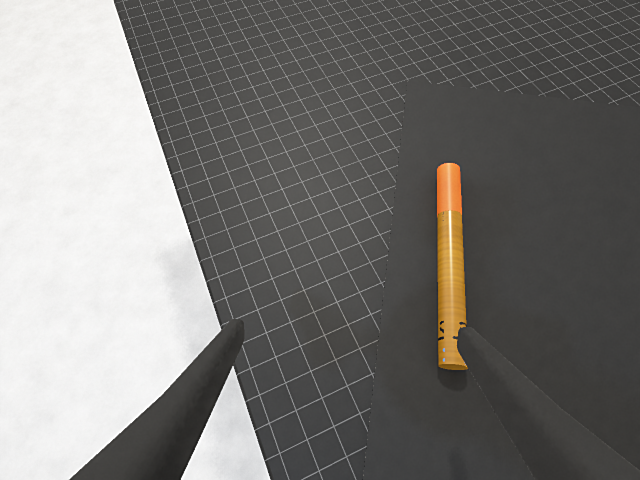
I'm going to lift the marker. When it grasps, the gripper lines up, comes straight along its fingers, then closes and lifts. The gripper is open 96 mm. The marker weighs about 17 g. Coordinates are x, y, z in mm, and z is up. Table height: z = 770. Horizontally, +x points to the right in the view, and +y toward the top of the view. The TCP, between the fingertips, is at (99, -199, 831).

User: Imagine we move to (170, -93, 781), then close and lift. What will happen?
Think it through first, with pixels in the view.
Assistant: Open fingertips: (373, 197) and (512, 201)
Their height above the table: 11 mm
Way in: clear.
The fingers overlap it by 13 mm from their tips.
Width at the pads: 15 mm
Once gripped, the pads press on it about 5° from head-on.
Weight: about 17 g
Center of mass: (450, 255)
The pads can hold that.
Answer: It's held firmly, and lifts cleanly.

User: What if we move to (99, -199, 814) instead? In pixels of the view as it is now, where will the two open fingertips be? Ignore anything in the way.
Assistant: (250, 339) and (446, 347)

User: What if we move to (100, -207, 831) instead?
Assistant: (245, 348) and (463, 356)

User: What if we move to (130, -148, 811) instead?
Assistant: (315, 250) and (487, 255)

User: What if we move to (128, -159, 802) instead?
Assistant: (311, 274) and (482, 279)

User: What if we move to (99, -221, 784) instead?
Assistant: (256, 394) and (437, 402)

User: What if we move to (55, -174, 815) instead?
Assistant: (170, 291) and (353, 297)

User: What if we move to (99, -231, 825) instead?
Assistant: (240, 407) and (465, 417)
